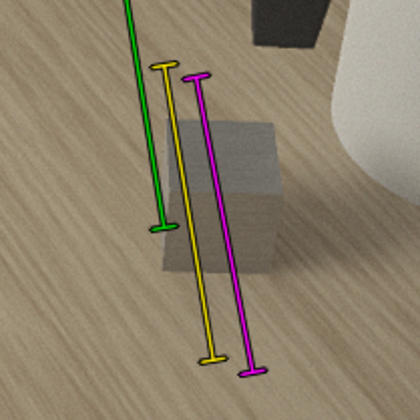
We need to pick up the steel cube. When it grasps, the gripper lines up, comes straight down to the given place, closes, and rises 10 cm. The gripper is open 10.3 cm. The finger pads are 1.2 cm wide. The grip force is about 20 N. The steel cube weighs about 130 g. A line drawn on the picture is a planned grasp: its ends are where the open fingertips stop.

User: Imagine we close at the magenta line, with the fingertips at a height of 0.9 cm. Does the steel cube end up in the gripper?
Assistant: Yes.
